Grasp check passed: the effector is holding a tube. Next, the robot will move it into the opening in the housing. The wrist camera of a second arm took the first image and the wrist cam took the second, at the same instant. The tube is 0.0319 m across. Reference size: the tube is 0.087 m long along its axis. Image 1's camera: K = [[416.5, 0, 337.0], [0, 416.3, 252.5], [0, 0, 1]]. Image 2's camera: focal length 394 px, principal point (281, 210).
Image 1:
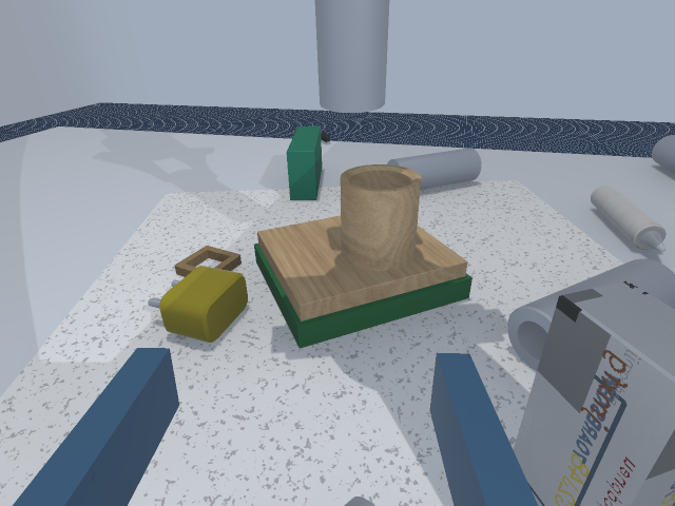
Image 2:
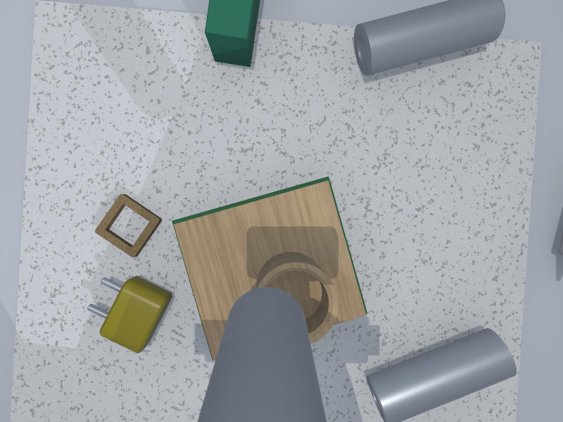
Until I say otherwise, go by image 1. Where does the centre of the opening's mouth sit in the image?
(380, 176)
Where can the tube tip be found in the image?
(352, 102)
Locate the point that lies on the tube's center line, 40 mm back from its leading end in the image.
(352, 8)
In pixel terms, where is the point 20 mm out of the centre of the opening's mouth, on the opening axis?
(381, 139)
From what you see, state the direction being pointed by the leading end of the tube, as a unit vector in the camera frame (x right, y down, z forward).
[0.02, 0.81, 0.59]
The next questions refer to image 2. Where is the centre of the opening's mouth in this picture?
(296, 304)
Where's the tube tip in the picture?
(266, 325)
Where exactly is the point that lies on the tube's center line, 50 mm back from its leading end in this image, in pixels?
(263, 397)
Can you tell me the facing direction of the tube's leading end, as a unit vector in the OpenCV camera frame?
[-0.02, -0.12, 0.99]
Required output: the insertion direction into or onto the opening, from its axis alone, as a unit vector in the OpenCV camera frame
[-0.04, -0.01, 1.00]
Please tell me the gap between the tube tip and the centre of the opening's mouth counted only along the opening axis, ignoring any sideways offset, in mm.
38.2 mm
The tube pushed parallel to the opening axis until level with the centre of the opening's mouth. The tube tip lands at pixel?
(266, 302)
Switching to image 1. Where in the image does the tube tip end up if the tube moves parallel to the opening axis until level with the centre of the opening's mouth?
(352, 177)
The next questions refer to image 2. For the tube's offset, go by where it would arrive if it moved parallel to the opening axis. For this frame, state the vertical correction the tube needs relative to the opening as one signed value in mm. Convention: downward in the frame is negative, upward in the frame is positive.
-1.2 mm
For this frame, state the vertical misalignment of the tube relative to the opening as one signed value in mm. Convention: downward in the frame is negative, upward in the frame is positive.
+1.2 mm
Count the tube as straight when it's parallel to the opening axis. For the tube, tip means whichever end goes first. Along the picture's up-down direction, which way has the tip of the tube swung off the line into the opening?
Upward
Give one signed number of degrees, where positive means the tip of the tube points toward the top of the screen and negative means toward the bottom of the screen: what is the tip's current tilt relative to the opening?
6
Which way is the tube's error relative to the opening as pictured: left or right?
Left
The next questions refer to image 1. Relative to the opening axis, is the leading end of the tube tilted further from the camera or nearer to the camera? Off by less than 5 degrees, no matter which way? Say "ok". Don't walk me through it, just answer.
Further
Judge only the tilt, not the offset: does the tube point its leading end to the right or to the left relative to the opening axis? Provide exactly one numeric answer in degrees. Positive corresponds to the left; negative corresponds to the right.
0
